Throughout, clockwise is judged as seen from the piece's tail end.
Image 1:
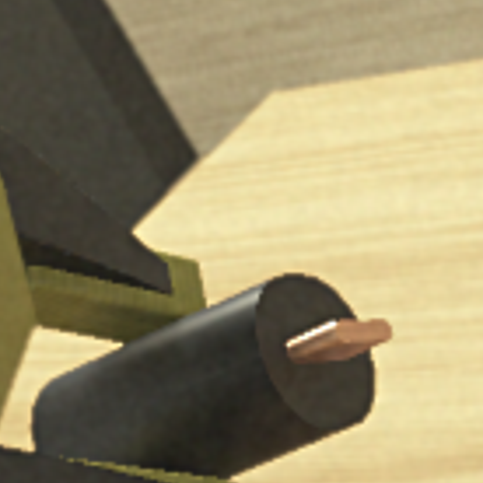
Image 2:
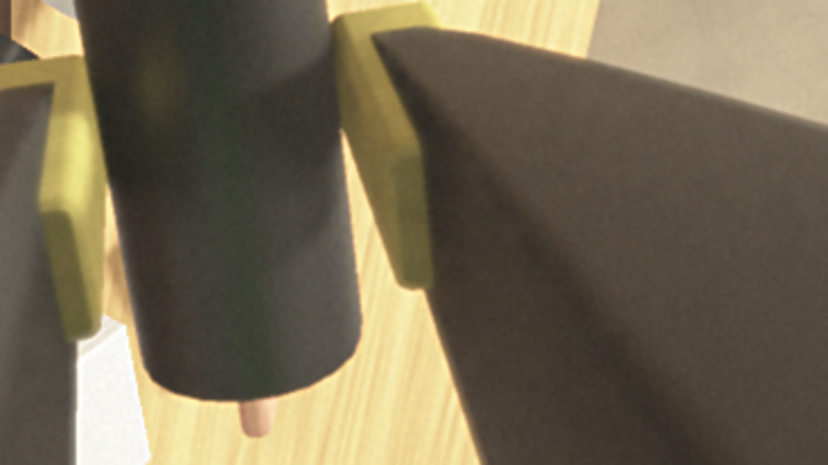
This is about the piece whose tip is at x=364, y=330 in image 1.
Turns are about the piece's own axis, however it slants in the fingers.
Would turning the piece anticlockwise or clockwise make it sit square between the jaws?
Anticlockwise

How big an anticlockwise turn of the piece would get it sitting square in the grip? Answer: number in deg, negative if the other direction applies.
11
